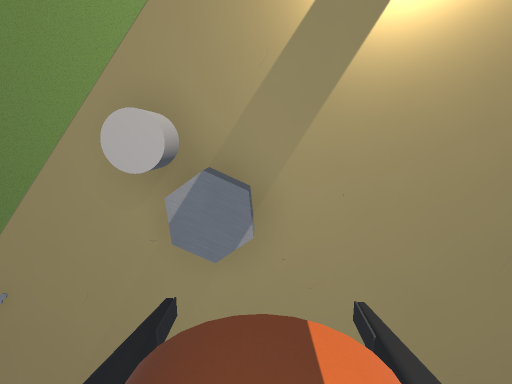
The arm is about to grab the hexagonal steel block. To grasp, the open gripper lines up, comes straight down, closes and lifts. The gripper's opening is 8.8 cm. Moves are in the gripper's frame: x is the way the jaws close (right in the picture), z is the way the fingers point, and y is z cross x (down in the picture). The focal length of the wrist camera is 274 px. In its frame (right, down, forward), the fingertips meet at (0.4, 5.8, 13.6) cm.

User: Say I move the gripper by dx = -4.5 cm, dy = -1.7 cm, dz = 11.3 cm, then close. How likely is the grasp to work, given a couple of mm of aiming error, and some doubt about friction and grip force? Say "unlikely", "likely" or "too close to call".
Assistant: likely

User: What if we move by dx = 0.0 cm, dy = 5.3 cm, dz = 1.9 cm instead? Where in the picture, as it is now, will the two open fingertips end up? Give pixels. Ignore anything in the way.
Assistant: (191, 366) and (337, 370)

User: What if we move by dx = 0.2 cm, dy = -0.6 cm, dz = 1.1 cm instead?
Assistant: (186, 285) and (351, 288)

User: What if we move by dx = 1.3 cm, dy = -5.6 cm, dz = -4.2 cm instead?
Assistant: (166, 227) and (454, 231)

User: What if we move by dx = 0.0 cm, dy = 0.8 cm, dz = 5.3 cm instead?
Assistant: (201, 270) and (328, 273)

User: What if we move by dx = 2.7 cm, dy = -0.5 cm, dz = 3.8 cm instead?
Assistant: (237, 264) and (378, 266)

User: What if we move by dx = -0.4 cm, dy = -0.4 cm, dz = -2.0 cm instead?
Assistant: (152, 326) and (359, 331)

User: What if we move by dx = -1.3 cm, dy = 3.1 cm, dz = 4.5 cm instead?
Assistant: (181, 307) and (309, 310)

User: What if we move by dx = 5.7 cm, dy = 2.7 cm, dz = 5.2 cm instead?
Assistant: (282, 298) and (410, 300)
